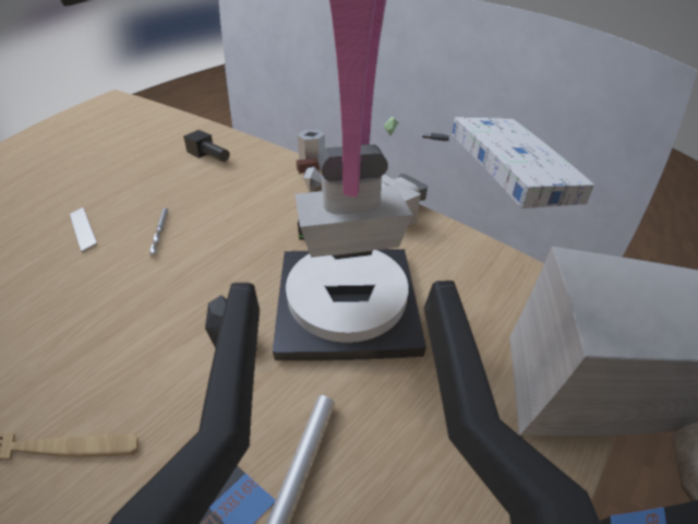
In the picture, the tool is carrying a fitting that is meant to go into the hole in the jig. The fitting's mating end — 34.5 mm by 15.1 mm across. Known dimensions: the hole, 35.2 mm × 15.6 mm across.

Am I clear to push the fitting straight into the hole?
Not yet. Turn the fitting 8.9° clockwise, as seen from its tail end. Then slide it straight in.
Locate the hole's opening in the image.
(350,293)
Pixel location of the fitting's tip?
(350,250)
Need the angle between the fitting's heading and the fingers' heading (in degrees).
0.0
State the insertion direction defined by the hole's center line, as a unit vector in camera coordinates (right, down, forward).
[-0.01, 0.75, 0.66]
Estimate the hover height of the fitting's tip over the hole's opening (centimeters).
3.67
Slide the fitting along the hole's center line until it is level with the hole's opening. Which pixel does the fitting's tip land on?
(350,293)
